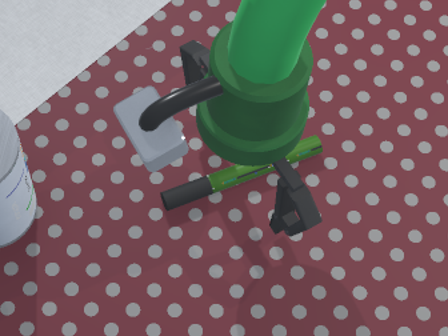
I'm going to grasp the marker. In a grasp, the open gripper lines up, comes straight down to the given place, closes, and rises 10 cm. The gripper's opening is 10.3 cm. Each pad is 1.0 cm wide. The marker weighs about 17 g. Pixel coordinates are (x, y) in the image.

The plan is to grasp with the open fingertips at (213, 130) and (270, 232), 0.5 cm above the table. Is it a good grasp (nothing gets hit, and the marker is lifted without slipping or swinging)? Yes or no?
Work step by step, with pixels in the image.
Way in: clear.
The fingers overlap it by 1.1 cm from their tips.
Width at the pads: 1.5 cm
Once gripped, the pads press on it head-on.
Weight: about 17 g
Center of mass: (241, 172), 0.3 cm horizontally from the middle of where it's gripped
The pads can hold that.
Answer: Yes
